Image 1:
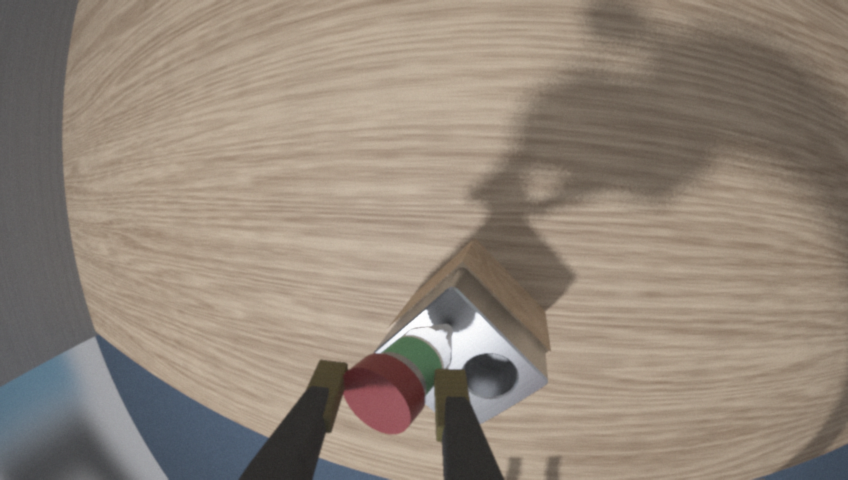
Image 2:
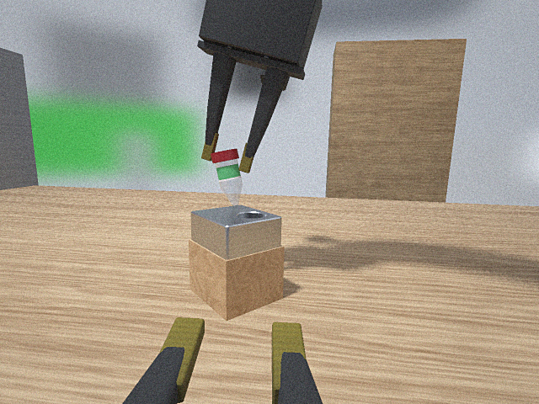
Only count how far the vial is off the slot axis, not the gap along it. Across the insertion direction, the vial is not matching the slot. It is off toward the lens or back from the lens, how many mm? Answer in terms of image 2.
Back from the lens, 29.3 mm.

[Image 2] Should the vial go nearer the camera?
Yes

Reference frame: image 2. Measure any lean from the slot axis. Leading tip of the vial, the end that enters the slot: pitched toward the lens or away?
Toward the lens

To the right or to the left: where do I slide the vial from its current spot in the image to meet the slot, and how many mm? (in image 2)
To the right, 14.7 mm

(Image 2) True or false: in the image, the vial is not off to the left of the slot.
False

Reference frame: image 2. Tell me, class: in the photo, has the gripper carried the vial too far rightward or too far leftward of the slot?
It has carried it too far leftward.

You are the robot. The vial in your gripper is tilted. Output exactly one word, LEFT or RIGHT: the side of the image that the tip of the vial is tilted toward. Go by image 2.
RIGHT

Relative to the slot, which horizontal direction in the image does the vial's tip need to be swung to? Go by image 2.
Left

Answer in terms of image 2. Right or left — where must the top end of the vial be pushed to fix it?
It must be pushed to the right.
